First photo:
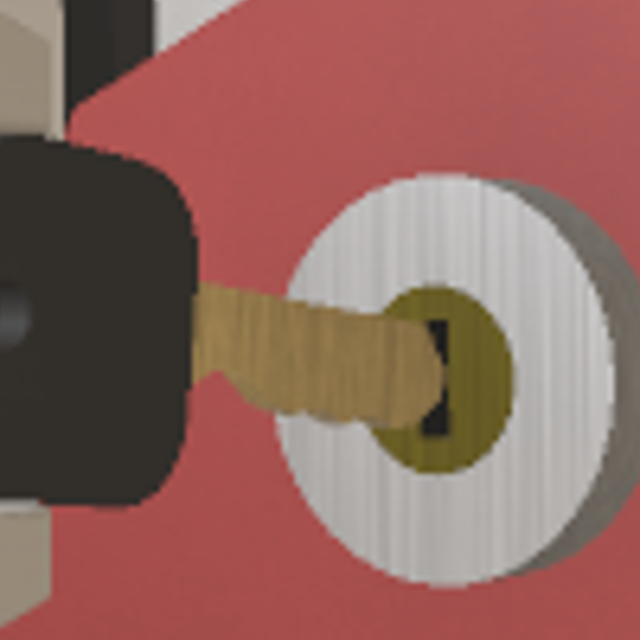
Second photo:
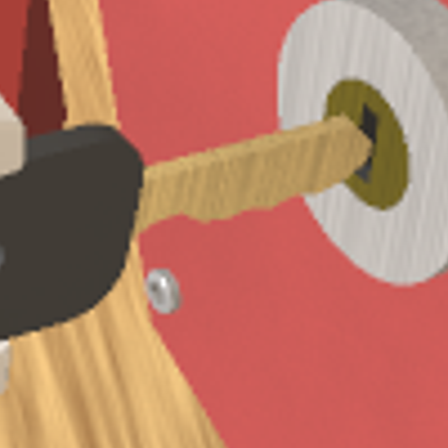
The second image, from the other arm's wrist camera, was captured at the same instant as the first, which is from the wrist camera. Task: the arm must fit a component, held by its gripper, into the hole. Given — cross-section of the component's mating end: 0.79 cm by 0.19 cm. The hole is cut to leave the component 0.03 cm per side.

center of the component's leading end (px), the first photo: (432, 382)
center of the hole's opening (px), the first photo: (434, 380)
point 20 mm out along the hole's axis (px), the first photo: (266, 388)
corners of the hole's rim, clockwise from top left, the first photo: (418, 321), (448, 321), (450, 439), (420, 438)
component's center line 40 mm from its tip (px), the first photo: (61, 325)
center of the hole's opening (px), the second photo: (366, 144)
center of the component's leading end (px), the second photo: (363, 146)
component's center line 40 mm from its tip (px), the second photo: (34, 236)
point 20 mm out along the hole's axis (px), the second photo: (204, 204)
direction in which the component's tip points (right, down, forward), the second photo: [0.81, -0.24, 0.54]
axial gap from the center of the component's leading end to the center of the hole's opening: 0.0 cm
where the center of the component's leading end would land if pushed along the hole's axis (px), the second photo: (366, 145)
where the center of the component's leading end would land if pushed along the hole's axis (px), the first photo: (434, 382)
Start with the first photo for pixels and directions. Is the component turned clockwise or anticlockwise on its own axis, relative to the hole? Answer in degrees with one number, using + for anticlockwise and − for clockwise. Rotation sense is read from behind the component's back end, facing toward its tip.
-1
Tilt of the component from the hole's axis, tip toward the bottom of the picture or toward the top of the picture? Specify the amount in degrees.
down, 6°
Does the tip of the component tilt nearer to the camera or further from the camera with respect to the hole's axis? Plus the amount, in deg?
further, 1°
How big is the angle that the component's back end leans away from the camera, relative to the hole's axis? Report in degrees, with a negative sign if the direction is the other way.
-1
